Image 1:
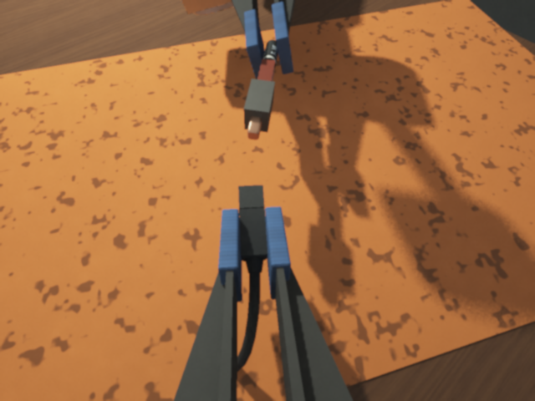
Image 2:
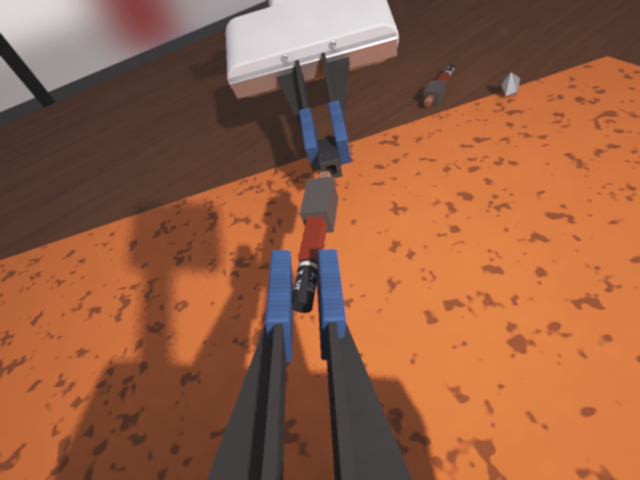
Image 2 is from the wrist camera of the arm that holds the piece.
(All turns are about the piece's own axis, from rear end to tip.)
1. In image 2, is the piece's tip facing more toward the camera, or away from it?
away

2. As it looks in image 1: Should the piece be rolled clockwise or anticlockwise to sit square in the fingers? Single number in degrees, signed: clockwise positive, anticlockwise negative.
-15.6

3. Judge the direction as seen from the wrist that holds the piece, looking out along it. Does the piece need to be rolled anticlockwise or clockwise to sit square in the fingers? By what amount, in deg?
15.6° clockwise
